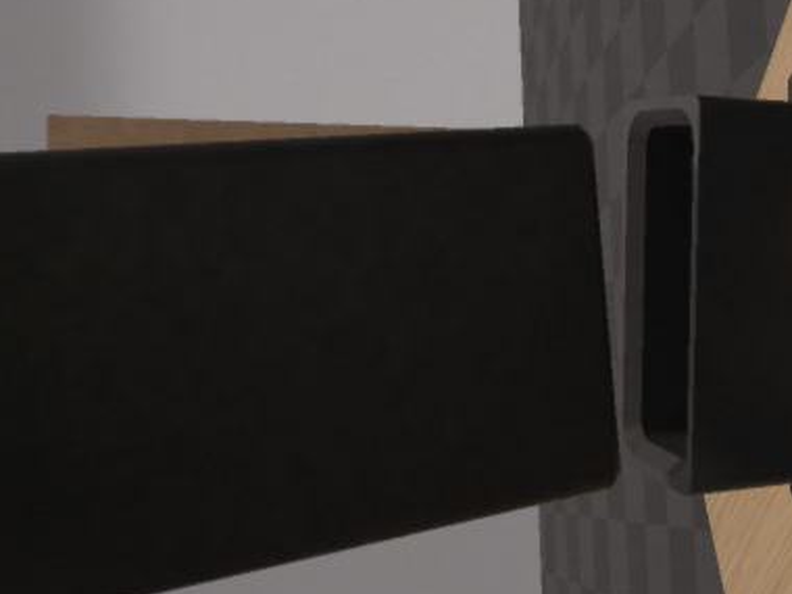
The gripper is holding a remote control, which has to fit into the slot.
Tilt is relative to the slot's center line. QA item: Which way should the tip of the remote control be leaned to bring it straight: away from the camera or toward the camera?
The tip should be leaned 3° toward the camera.
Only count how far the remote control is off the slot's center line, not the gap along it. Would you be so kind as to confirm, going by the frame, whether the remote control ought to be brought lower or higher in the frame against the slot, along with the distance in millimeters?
Higher, 1.4 mm
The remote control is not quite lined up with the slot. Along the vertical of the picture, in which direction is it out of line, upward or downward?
Downward
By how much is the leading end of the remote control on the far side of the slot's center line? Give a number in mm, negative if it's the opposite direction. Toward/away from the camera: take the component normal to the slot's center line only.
-9.3
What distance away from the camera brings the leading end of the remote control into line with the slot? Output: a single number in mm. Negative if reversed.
+9.3
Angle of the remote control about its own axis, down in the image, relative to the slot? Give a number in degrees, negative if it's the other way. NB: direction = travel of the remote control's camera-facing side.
-1
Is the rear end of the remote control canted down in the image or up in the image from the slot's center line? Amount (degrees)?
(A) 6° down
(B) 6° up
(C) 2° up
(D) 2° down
A
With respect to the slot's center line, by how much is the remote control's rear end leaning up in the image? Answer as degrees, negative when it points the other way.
-6
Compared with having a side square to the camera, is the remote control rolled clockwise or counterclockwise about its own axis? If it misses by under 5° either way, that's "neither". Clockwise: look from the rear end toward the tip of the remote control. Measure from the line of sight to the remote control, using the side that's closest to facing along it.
clockwise
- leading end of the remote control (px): (582, 303)
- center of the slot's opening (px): (655, 290)
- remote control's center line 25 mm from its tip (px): (364, 334)
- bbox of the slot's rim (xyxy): [627, 123, 687, 466]
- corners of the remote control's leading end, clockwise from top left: (544, 138), (592, 134), (621, 476), (572, 455)
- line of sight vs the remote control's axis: 67°
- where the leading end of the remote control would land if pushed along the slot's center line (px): (685, 300)
